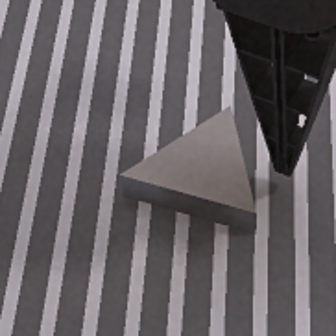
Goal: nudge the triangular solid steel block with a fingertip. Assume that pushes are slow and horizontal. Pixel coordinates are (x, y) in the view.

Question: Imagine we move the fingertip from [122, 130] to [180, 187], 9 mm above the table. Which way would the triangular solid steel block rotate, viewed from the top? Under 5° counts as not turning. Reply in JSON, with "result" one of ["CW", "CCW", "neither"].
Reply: {"result": "CCW"}
